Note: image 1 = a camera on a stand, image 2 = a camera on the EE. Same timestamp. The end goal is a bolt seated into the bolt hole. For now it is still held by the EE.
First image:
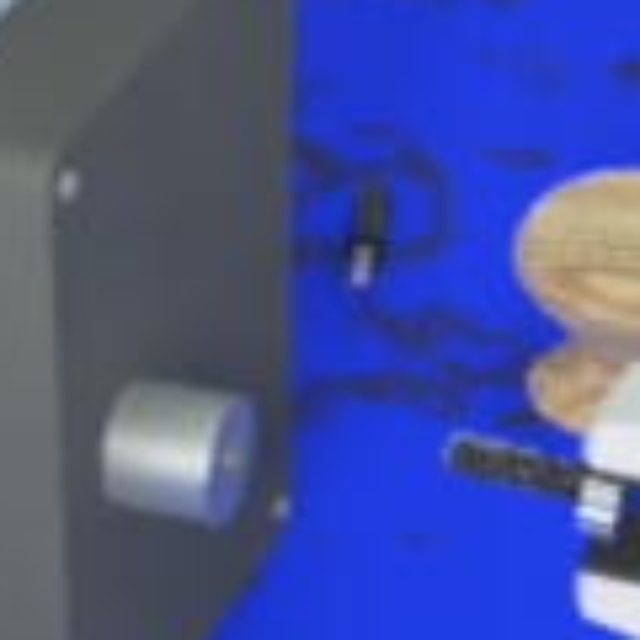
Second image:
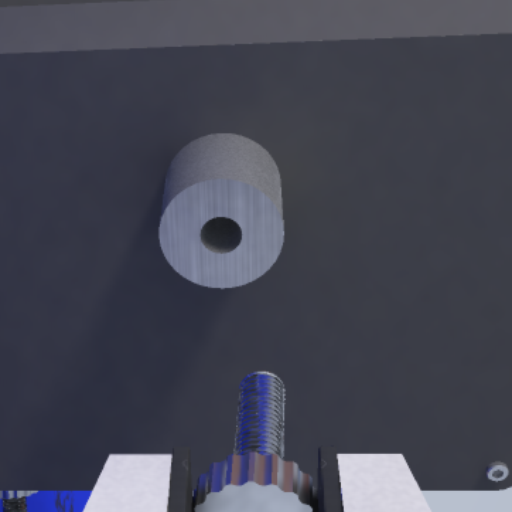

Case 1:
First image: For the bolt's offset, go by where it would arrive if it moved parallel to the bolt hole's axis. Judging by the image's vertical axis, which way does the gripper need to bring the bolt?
Down
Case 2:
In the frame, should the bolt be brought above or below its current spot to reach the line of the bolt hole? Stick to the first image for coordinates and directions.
Below
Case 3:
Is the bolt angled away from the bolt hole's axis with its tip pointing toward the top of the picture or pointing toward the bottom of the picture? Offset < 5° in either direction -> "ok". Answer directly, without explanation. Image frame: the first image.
ok
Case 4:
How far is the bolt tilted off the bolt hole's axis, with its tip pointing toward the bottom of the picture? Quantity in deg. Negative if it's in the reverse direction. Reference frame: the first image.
-3
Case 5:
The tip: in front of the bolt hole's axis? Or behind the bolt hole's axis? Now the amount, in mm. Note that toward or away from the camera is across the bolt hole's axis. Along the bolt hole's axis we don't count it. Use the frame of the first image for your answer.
1 mm behind
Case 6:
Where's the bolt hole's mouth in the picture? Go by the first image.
(230, 461)
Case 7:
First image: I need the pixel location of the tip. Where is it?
(450, 450)
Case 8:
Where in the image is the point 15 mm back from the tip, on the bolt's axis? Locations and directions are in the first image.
(550, 476)
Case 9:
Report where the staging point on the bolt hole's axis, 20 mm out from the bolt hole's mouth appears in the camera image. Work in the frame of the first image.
(359, 486)
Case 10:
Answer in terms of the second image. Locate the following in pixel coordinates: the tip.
(262, 388)
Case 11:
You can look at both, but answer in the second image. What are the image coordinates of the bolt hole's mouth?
(221, 235)
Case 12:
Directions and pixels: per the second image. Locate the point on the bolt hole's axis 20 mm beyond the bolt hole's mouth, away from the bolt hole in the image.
(218, 307)
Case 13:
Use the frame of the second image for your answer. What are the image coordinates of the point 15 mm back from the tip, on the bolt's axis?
(258, 462)
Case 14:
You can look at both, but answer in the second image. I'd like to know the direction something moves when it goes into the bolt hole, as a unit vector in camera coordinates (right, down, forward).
[0.07, -0.57, 0.82]
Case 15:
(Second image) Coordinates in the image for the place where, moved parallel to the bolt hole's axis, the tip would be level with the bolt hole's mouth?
(259, 262)
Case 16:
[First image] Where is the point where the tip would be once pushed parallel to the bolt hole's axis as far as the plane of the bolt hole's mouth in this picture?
(242, 410)
